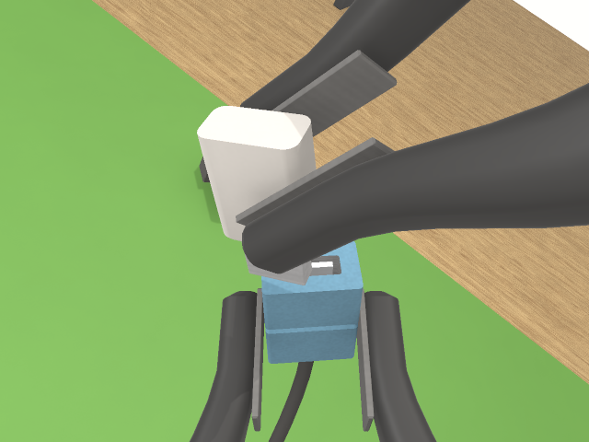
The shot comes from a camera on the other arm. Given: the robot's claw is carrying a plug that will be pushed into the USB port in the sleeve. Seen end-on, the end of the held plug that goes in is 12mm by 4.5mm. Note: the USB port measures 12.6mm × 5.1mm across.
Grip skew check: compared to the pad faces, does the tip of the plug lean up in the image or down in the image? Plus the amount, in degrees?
down, 18°

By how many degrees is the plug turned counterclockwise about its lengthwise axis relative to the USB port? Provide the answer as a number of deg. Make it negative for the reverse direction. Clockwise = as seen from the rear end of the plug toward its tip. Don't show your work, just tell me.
-24

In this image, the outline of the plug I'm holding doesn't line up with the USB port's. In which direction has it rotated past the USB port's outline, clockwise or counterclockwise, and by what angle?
Clockwise, 24°.

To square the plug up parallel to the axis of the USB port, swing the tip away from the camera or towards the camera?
away

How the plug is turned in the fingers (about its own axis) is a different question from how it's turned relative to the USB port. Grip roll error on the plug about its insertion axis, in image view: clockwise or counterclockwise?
clockwise

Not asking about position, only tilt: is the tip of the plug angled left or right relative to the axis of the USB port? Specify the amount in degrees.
right, 5°

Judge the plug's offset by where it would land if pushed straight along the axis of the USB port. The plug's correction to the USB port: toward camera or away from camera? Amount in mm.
Away from camera, 4.0 mm.

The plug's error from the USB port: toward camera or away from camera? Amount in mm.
Toward camera, 4.0 mm.

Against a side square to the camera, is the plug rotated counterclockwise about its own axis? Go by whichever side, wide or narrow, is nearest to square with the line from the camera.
no

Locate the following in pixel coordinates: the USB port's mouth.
(310, 266)

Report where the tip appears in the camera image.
(280, 271)

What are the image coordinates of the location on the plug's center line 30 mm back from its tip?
(258, 151)

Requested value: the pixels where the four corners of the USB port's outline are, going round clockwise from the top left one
(279, 258), (338, 255), (341, 274), (280, 277)

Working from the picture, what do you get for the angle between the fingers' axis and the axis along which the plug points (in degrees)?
53°

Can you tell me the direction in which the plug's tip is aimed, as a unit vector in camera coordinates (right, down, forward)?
[0.10, 0.72, 0.69]

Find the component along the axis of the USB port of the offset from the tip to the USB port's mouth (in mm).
3.4 mm

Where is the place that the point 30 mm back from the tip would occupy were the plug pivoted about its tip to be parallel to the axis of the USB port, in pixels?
(275, 156)
